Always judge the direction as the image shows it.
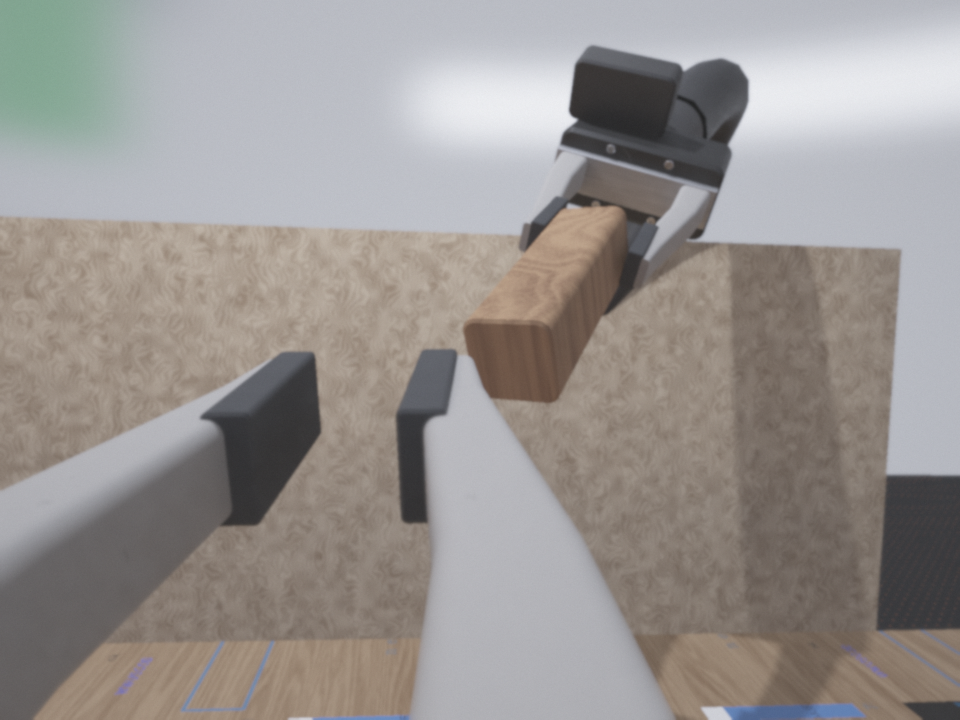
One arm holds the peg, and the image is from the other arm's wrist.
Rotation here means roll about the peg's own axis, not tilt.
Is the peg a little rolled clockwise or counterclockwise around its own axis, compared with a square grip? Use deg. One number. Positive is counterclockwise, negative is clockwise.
19
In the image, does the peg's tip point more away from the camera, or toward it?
Toward
